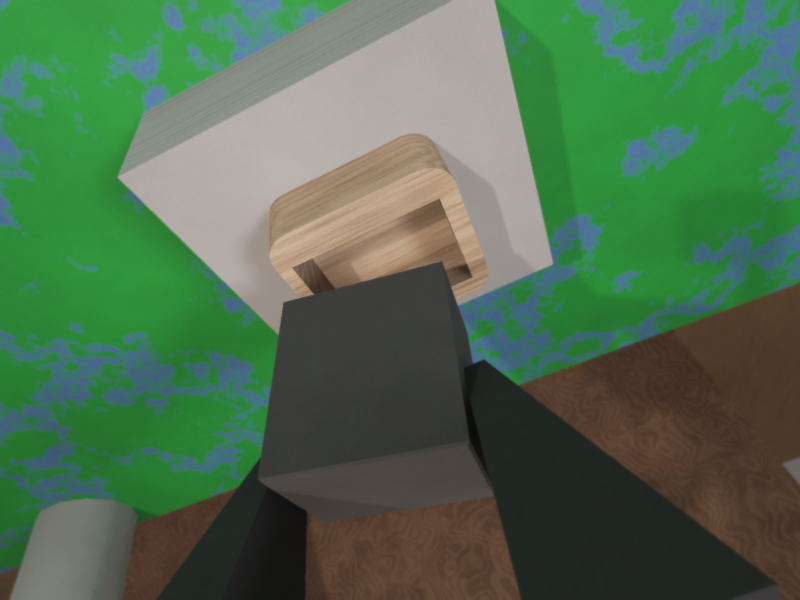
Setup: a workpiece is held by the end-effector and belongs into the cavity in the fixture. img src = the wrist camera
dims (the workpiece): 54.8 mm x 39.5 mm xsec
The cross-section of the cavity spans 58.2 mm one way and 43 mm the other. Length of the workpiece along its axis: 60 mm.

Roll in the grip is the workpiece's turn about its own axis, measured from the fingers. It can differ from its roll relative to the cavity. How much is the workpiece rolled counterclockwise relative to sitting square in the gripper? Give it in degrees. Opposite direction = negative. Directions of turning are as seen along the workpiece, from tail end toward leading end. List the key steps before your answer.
Across its leading end, its midline runs from [311, 333] to [453, 298]
Square in the fingers, that would run from [314, 336] to [451, 295]
So it's rolled about 4° clockwise
So: -4

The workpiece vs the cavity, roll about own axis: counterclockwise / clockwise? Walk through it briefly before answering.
Across its leading end, its midline runs from [311, 333] to [453, 298]
Matched to the cavity, that would run from [314, 336] to [451, 295]
So it's rolled about 4° clockwise
So: Clockwise

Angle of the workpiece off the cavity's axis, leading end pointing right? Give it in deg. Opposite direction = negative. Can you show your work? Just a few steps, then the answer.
Leading end at [380, 316]
50 mm back along its center line: [384, 452]
If it were straight, that would be at [411, 443]
The difference has a component of 28.4 px left
At about 3.54 px/mm, that's 28.4 / 3.54 = 8.0 mm
Its tail end leans asin(8.0 / 50) = 9° that way, so its leading end points right
So: +9

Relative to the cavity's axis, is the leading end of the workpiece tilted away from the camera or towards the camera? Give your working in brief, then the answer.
If it were straight, the workpiece would be seen about 48° from end-on
It's seen about 51° from end-on
Its tail end leans 51 - 48 = 3° away from the camera, so its leading end points towards the camera
So: Towards

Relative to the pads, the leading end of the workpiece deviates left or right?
Right

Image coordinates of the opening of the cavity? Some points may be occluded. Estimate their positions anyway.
[387, 272]

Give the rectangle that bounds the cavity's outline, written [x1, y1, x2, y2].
[291, 198, 472, 333]

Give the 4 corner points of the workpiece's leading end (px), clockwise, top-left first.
[286, 301], [440, 261], [464, 329], [332, 360]

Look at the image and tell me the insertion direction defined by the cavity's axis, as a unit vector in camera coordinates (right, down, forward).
[-0.21, -0.69, 0.69]

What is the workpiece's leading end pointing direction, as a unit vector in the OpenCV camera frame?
[-0.06, -0.75, 0.65]

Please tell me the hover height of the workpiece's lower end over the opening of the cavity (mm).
20.6 mm

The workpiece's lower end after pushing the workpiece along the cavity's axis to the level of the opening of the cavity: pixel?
[371, 278]
